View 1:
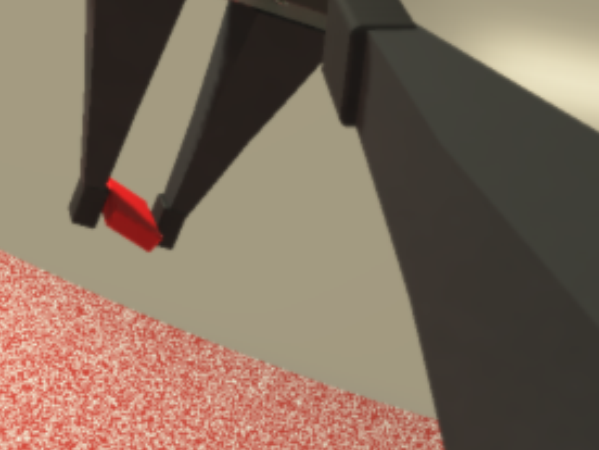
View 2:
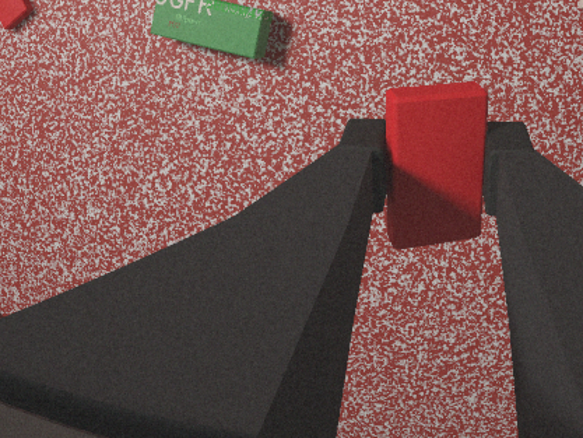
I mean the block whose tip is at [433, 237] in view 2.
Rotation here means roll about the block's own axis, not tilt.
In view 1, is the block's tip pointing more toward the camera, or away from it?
toward
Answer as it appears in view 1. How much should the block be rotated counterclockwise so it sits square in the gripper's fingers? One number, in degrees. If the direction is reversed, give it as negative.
18
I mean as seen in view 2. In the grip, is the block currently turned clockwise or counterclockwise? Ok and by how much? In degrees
counterclockwise, 18°
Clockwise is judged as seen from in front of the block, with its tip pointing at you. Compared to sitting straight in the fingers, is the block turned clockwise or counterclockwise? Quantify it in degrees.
clockwise, 18°
